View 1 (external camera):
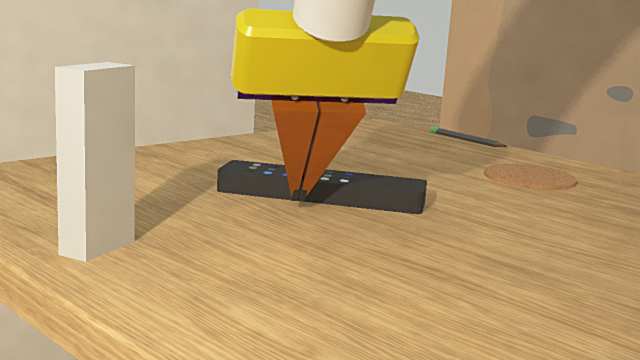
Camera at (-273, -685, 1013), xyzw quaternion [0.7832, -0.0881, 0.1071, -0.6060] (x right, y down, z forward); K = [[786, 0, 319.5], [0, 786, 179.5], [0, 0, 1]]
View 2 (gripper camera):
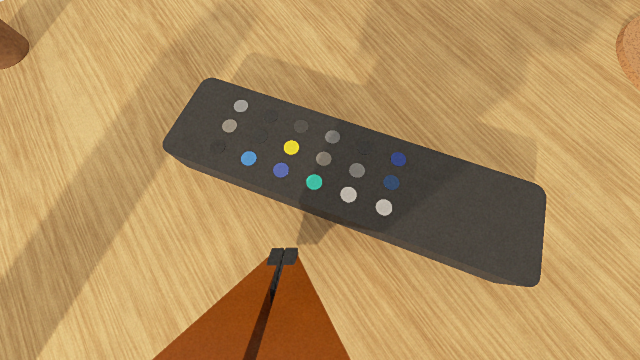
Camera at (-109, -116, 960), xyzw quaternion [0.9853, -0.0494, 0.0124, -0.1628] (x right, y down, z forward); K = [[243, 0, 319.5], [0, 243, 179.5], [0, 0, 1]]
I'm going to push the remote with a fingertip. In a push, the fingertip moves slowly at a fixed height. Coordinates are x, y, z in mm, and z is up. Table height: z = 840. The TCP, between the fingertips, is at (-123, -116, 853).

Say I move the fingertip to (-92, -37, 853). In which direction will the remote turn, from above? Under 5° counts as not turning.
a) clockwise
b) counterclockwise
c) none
a

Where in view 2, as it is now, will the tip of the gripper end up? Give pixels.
(336, 99)

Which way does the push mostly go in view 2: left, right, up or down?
up

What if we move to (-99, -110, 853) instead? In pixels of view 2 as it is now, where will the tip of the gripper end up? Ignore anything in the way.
(341, 243)
